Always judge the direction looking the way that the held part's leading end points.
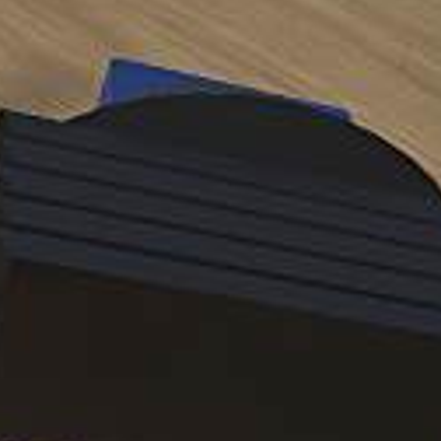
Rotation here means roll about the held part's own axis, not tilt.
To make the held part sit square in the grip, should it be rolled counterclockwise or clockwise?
counterclockwise
